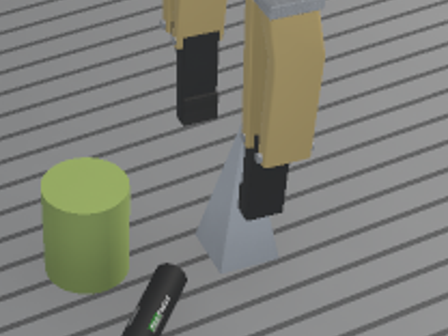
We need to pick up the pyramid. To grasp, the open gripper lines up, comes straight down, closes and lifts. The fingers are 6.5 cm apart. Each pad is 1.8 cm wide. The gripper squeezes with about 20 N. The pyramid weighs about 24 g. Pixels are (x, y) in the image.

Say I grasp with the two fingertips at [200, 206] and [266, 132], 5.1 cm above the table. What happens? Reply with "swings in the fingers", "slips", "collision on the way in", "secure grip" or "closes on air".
secure grip
